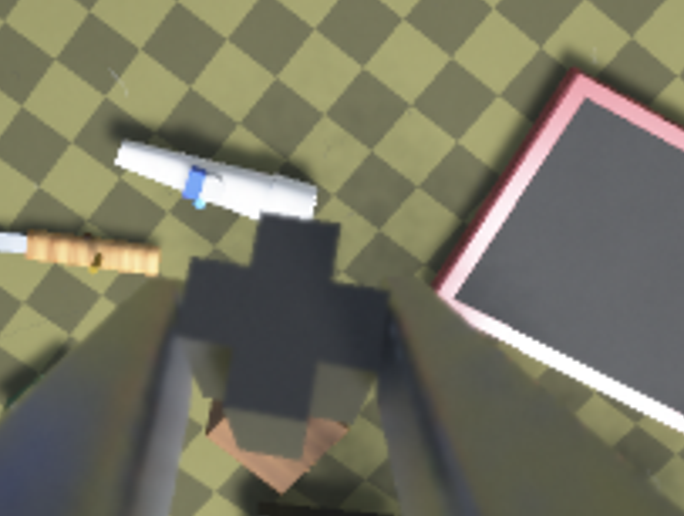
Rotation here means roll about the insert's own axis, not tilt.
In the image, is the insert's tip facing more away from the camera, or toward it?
away
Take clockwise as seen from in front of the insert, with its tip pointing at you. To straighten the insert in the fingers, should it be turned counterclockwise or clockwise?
clockwise
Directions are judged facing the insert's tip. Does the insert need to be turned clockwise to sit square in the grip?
yes
